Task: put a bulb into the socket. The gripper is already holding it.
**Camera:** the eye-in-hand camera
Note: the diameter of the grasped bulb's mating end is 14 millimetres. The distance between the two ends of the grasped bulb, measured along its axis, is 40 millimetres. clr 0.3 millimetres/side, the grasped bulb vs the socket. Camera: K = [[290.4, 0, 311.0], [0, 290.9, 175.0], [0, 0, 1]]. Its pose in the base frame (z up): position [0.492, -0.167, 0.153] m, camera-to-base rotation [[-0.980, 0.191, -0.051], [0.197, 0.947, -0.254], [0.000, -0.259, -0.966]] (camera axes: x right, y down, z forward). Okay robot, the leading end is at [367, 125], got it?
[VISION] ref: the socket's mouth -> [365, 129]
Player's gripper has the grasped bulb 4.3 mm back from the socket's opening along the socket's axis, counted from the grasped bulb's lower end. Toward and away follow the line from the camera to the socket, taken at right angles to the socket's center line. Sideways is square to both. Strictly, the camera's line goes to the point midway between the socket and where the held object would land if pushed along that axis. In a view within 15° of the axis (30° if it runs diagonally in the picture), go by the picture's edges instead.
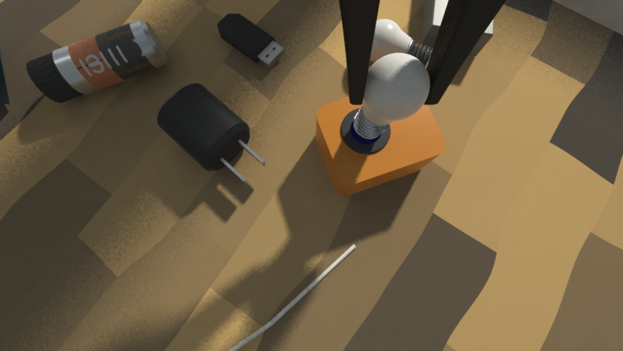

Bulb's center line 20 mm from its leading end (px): [385, 101]
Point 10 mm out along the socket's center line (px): [370, 120]
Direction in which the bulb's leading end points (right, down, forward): [-0.15, 0.30, 0.94]
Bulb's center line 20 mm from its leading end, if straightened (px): [377, 103]
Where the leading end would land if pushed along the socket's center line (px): [365, 129]

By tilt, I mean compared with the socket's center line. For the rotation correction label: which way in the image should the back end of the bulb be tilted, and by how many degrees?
Left, 7°

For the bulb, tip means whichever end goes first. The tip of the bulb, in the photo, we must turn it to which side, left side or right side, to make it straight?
right

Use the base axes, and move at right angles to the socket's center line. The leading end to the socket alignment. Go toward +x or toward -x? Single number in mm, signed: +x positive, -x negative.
0

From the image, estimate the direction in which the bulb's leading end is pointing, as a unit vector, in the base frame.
[0.16, 0.01, -0.99]

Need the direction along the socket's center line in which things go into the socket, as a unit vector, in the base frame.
[0.00, 0.00, -1.00]

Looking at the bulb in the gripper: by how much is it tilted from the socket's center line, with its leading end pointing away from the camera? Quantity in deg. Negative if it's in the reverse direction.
-6

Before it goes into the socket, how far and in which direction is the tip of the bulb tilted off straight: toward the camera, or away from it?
6° toward the camera

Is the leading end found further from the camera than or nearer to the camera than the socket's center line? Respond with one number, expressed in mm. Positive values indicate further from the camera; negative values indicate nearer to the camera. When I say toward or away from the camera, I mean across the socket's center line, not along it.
0
